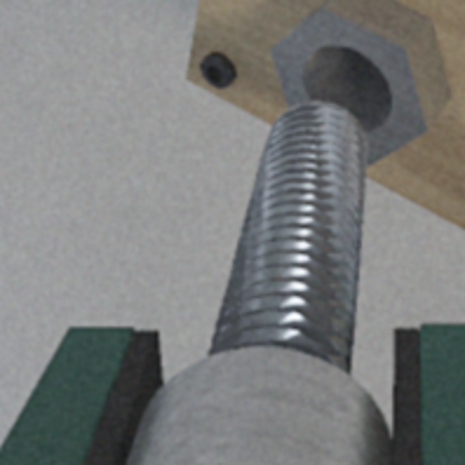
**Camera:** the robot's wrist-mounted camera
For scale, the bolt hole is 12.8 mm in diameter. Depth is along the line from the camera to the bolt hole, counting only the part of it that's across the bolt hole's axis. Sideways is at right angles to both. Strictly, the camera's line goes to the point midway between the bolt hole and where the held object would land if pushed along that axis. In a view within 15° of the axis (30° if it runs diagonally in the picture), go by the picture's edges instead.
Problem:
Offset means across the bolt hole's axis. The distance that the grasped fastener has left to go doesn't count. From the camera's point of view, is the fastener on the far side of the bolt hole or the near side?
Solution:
The near side
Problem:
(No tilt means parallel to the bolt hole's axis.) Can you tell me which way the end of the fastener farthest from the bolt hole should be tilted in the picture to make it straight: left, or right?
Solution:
Left
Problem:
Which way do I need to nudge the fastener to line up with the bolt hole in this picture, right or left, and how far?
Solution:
Left, 1.7 mm
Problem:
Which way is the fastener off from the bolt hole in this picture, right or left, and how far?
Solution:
Right, 1.7 mm
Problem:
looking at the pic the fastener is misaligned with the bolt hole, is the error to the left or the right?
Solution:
to the right
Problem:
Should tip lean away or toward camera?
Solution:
toward
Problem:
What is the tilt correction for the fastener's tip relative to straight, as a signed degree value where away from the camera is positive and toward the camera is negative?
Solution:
-22°
